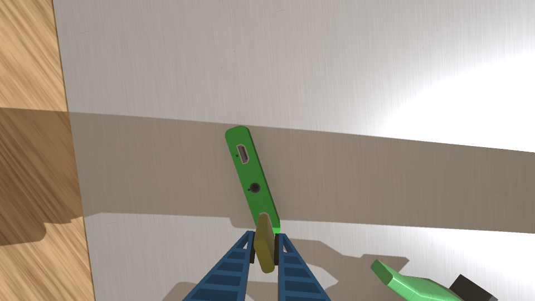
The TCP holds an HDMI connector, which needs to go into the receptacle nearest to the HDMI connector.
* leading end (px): [266, 221]
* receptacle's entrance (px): [266, 221]
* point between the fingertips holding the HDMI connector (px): [266, 235]
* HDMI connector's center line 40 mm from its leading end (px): [264, 252]
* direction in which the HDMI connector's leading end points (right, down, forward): [0.02, -0.06, 1.00]
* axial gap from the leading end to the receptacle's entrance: 22.7 mm
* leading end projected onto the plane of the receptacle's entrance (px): [267, 210]
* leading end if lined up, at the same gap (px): [265, 233]
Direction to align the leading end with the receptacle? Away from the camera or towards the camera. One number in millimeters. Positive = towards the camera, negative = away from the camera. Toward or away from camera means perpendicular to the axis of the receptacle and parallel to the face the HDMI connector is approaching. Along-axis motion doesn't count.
-8.9
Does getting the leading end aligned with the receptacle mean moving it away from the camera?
yes
